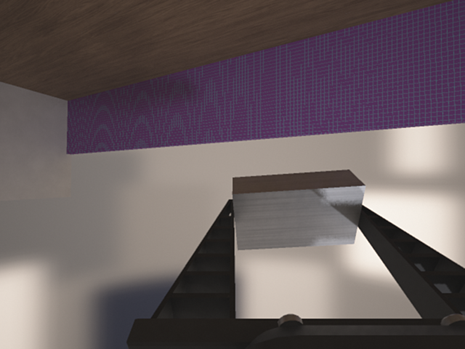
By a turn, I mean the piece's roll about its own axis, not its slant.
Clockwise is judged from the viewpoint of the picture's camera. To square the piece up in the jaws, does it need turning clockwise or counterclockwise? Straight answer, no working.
clockwise
